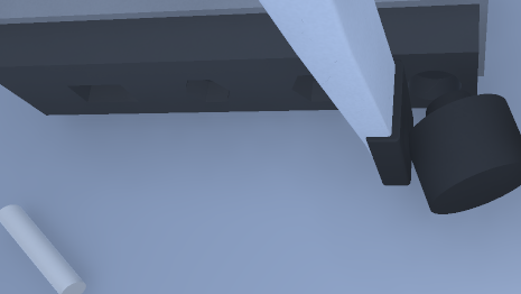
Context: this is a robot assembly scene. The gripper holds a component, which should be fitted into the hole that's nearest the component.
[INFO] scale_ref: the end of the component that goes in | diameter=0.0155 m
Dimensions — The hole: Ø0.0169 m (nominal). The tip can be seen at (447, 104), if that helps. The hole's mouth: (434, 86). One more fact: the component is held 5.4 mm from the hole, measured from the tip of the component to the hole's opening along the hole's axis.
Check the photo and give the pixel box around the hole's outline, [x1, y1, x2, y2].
[407, 70, 460, 100]
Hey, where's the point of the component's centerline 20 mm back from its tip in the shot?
(470, 160)
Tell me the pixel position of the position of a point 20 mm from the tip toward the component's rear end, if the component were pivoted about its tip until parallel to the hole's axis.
(446, 163)
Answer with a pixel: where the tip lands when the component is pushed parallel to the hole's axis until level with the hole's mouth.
(448, 88)
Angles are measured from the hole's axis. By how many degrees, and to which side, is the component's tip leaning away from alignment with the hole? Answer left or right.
21.5 degrees, left
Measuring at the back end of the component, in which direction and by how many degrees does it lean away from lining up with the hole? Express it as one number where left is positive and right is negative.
-21.5°
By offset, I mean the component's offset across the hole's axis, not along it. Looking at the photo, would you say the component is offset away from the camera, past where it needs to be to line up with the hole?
Yes
